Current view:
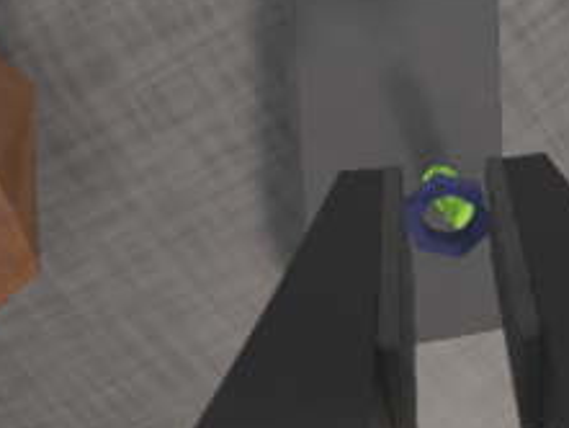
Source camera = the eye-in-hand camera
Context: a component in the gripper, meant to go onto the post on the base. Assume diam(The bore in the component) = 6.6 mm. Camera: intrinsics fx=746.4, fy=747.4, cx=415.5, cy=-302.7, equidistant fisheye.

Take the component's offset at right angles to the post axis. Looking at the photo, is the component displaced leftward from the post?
Yes
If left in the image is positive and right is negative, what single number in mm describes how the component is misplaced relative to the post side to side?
+8 mm
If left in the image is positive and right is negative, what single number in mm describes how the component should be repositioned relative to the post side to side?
-8 mm
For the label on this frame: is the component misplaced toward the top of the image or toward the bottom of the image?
Top
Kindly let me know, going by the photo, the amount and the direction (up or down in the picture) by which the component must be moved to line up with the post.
Down, 7 mm
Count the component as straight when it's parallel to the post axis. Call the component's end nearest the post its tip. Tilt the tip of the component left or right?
Left
